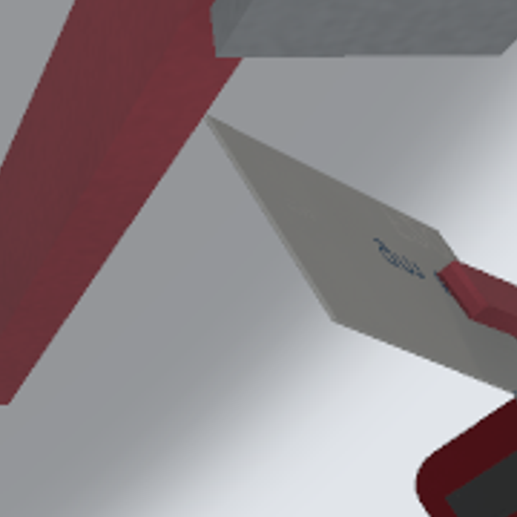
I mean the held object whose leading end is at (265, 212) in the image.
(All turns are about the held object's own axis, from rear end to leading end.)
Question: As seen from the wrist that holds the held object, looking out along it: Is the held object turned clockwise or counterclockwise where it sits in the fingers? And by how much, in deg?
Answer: 0.0°

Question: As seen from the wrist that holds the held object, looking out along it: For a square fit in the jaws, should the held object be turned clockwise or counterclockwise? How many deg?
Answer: 0.0°
